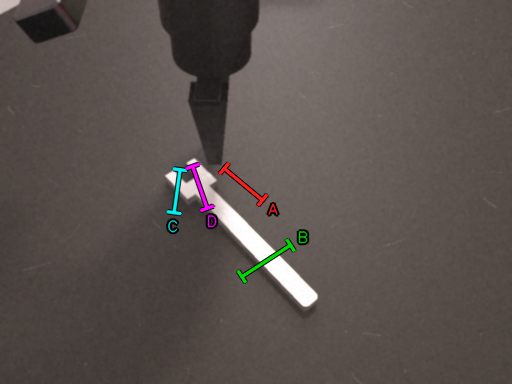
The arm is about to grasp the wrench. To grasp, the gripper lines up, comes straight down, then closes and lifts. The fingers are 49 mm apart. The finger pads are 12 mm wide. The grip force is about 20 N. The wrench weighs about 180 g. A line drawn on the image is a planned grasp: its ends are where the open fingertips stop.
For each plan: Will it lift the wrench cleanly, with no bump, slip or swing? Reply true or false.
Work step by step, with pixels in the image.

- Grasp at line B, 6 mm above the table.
Open fingertips: [241, 276] and [290, 245]
Way in: clear.
The fingers overlap it by 3 mm from their tips.
Width at the pads: 14 mm
Once gripped, the pads press on it head-on.
Weight: about 180 g
Center of mass: [234, 225], 43 mm horizontally from the middle of where it's gripped
The pads can hold that.
Answer: true
